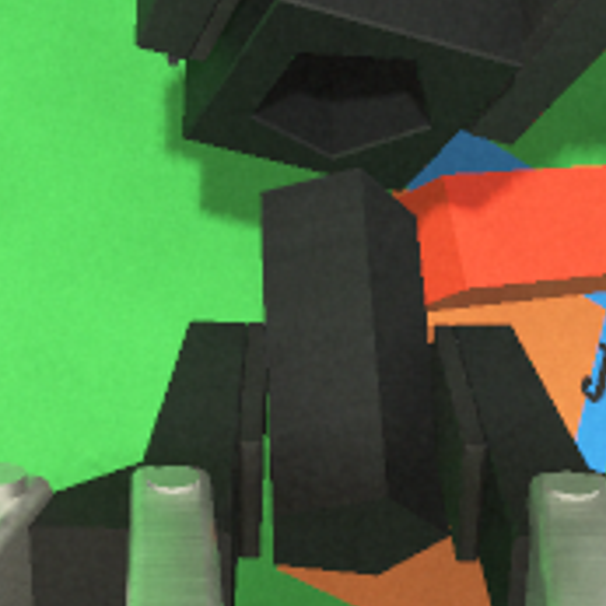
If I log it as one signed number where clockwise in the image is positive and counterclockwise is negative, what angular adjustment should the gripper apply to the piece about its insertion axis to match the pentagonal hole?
24°
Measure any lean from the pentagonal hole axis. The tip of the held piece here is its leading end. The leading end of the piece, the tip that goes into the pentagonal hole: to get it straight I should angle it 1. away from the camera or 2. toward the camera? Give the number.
2
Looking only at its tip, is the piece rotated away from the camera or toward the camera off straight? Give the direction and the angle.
Away from the camera, 5°
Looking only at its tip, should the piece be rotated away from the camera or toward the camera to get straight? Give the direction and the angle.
Toward the camera, 5°
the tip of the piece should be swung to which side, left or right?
right
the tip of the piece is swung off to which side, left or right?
left
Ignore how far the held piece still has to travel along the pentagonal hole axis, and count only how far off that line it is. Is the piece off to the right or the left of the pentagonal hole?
It's off to the left.
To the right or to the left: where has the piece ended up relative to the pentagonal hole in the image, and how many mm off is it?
To the left, 2.0 mm
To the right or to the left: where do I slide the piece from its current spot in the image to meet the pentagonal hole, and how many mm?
To the right, 2.0 mm
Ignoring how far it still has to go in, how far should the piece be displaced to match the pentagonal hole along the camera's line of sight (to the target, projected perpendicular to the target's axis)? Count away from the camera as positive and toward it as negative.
-4.2 mm
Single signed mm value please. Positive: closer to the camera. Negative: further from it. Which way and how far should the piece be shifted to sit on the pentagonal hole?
4.2
